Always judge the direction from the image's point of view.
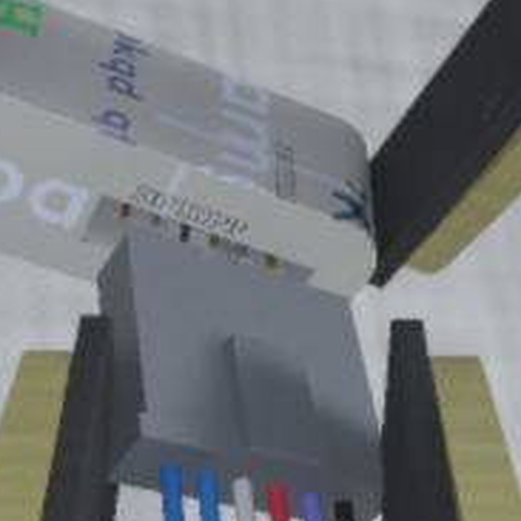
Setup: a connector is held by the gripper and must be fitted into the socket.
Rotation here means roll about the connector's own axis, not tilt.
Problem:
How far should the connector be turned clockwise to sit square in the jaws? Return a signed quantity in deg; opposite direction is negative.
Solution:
-30
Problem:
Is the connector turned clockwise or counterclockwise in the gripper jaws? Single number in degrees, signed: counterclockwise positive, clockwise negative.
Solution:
-30
